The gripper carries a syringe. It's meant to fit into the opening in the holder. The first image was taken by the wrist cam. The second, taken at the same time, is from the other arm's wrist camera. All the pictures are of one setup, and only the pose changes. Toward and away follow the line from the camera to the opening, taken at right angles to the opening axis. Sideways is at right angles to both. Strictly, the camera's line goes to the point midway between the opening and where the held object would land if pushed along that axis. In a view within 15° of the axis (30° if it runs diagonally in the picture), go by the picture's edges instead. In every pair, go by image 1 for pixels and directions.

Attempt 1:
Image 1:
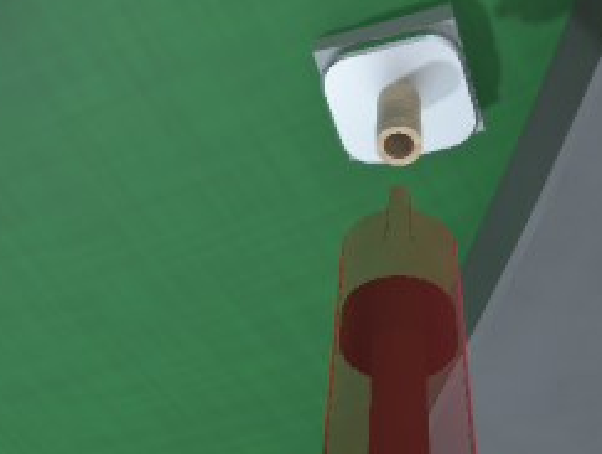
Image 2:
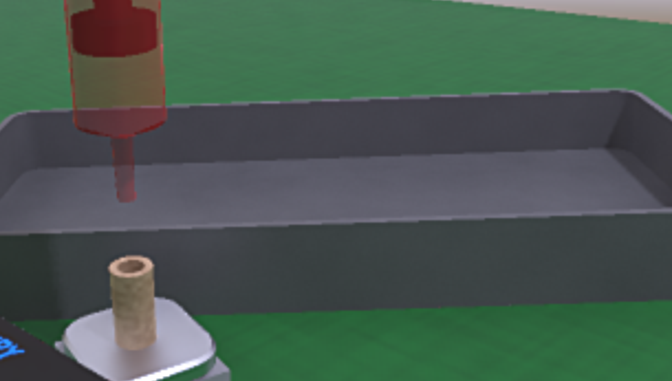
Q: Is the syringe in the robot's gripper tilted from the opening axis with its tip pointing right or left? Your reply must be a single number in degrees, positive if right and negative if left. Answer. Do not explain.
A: 0
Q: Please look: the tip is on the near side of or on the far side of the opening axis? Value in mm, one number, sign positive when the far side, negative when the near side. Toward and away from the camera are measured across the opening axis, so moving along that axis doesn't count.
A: 0.0
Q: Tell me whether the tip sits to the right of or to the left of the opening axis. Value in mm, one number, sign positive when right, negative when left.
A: 0.0

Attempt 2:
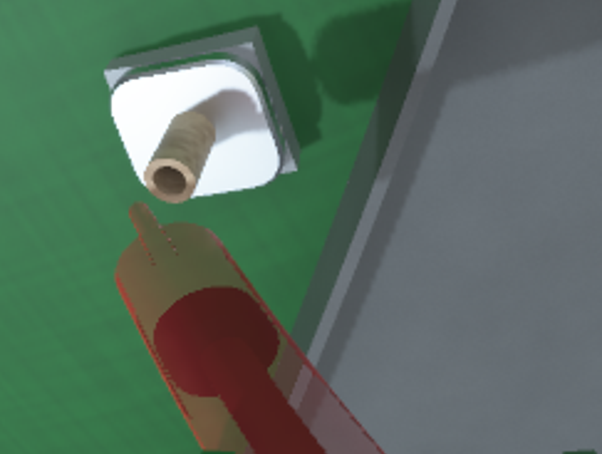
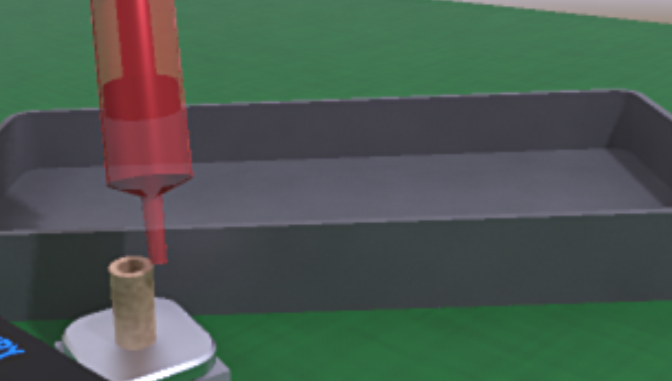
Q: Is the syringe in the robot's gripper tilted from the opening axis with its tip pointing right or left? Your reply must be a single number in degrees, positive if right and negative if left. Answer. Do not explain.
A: -30
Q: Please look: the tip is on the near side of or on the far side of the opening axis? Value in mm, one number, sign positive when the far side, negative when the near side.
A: 6.9
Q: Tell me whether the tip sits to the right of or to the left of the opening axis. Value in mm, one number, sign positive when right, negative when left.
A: -2.6
